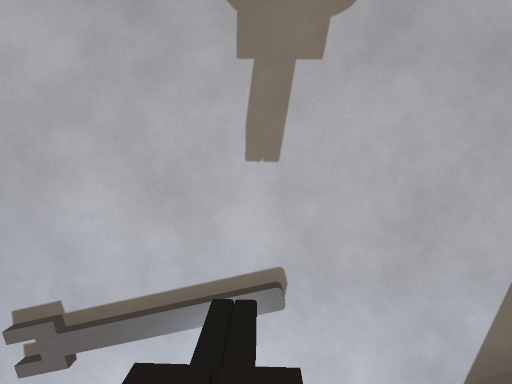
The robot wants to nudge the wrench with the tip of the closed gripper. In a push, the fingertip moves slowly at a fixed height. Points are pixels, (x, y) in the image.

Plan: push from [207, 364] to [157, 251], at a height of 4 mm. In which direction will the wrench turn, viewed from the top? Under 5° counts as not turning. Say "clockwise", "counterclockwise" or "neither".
counterclockwise

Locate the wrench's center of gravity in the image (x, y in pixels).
[134, 326]
